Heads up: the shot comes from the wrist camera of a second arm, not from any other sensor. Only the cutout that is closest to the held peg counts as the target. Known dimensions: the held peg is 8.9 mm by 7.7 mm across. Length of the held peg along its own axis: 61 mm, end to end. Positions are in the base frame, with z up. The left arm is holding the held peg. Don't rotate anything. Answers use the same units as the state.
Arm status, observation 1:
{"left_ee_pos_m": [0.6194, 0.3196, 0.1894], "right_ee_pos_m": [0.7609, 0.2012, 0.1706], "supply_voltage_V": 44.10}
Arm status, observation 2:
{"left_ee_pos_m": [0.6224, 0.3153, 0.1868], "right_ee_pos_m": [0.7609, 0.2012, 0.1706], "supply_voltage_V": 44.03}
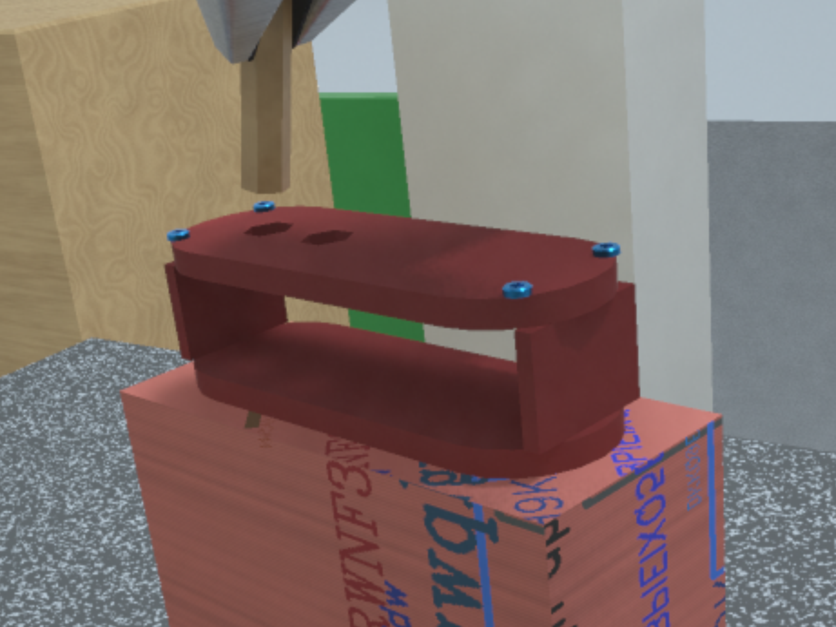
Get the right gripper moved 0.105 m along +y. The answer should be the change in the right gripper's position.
[0.0000, 0.1050, 0.0000]
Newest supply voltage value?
44.03 V
